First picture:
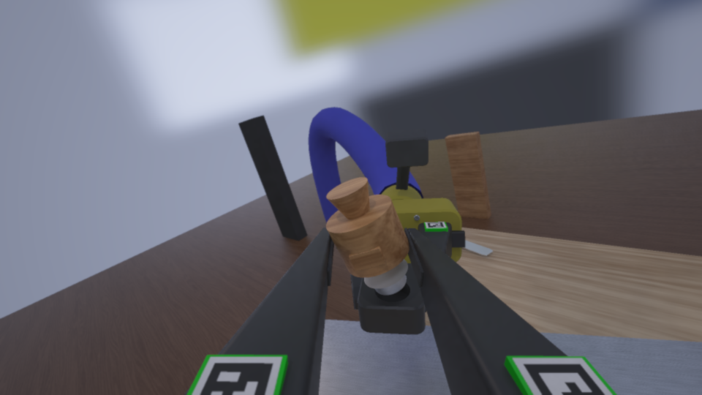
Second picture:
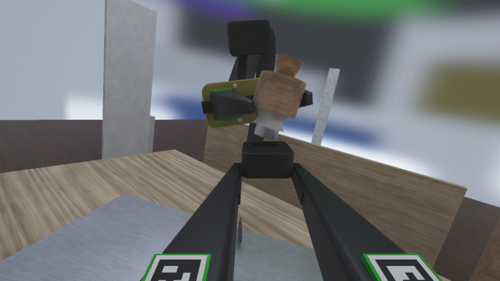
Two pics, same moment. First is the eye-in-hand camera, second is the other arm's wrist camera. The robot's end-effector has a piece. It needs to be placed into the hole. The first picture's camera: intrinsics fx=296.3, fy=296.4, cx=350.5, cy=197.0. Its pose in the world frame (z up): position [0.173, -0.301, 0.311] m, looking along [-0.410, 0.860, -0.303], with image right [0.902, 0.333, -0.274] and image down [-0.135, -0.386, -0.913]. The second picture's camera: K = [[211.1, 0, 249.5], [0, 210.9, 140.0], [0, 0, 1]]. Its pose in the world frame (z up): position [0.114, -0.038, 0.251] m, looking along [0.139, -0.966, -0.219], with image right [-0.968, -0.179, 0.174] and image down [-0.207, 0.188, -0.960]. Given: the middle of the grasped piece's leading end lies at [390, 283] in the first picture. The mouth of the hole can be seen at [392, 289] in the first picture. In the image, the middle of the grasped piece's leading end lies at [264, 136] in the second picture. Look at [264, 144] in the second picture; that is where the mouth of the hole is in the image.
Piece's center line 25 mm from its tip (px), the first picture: [372, 242]
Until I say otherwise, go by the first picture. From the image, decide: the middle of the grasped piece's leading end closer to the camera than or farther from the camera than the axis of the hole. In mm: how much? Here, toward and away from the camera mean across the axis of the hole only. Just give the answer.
1.7 mm closer
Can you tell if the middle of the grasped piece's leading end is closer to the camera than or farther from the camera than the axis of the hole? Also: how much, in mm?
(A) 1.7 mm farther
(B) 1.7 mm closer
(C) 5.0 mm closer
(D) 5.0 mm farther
B
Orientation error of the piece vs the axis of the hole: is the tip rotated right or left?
Right
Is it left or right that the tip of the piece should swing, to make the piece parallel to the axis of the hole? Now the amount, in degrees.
17° left
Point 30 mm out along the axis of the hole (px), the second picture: [265, 101]
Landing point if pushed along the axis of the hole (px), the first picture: [391, 292]
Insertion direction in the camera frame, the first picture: [0.11, 0.93, 0.36]
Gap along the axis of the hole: 5.3 mm
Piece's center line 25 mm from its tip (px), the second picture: [275, 102]
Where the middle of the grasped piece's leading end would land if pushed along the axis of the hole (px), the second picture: [264, 143]
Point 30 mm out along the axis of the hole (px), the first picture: [388, 237]
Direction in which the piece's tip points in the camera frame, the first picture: [0.40, 0.86, 0.32]
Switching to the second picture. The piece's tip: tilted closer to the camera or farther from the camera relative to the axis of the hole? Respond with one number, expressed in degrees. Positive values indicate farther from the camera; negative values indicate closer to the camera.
-3
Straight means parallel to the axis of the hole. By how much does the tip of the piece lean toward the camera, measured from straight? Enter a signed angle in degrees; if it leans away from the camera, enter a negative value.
3°
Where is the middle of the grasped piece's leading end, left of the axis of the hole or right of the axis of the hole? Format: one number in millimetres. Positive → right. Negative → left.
0.2
